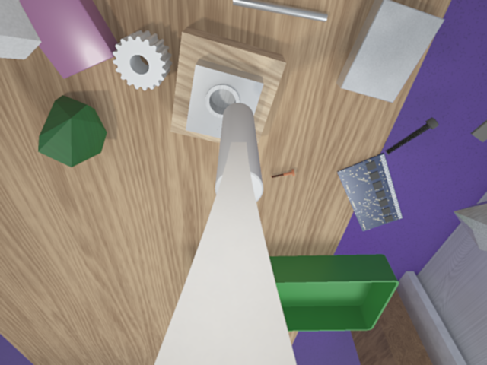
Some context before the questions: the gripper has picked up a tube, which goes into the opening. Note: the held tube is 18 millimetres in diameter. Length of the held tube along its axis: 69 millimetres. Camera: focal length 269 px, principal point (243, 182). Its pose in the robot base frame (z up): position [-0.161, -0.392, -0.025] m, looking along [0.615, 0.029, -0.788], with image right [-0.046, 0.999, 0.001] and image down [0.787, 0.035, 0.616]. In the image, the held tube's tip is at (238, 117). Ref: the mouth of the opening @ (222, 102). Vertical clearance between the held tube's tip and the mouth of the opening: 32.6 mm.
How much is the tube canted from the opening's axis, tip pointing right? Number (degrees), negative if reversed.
-1
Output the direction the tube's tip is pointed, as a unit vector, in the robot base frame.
[0.04, -0.02, -1.00]
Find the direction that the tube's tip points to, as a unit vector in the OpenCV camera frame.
[-0.02, -0.59, 0.81]
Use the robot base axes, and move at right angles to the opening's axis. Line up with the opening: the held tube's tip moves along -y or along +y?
-y
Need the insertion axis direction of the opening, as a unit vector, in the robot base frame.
[0.00, 0.00, -1.00]
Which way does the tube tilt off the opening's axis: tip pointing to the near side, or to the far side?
Far side
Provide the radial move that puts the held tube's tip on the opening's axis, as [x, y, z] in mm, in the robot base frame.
[4.0, -11.2, 0.0]
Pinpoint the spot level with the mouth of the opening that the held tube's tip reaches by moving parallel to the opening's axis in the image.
(238, 97)
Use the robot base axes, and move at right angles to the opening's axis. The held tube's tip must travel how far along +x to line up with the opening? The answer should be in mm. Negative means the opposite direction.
4
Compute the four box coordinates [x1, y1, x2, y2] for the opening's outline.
[209, 89, 235, 114]
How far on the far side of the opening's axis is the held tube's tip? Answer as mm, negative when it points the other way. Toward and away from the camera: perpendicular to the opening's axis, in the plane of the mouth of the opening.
-5
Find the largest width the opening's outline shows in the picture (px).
27 px
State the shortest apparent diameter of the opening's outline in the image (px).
25 px
